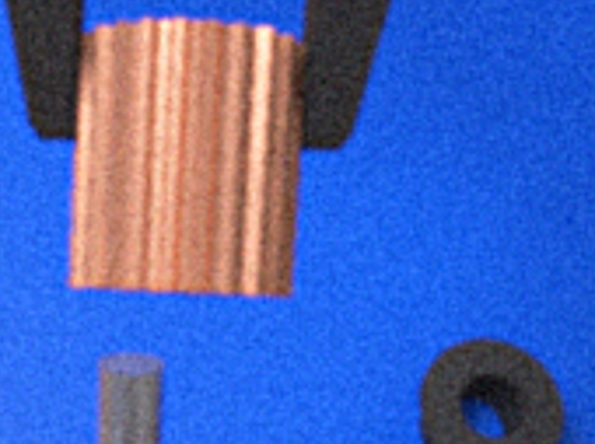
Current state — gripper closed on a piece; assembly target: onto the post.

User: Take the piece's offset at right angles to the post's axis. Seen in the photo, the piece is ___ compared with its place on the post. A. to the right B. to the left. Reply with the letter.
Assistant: A

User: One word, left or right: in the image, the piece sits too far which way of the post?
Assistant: right

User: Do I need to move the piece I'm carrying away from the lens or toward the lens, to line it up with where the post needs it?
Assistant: I need to move it away from the lens.

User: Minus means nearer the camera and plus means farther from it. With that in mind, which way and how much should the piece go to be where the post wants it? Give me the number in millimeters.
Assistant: +2.9 mm

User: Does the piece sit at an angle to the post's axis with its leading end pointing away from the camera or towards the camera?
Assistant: towards

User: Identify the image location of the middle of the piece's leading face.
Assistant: [180, 292]

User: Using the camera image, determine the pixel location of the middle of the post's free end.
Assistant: [131, 363]

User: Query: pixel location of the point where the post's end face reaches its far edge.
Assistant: [132, 352]

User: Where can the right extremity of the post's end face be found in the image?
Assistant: [165, 364]

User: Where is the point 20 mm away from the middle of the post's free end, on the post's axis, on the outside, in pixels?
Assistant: [136, 170]

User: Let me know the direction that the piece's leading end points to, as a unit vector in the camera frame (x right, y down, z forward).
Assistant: [-0.05, 0.99, 0.13]

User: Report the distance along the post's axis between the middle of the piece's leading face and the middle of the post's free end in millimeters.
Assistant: 8.6 mm

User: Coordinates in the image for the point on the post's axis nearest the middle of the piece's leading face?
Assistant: [133, 283]

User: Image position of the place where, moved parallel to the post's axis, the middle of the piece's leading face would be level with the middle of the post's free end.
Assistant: [176, 374]

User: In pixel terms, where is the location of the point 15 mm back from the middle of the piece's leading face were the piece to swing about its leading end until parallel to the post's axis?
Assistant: [187, 138]
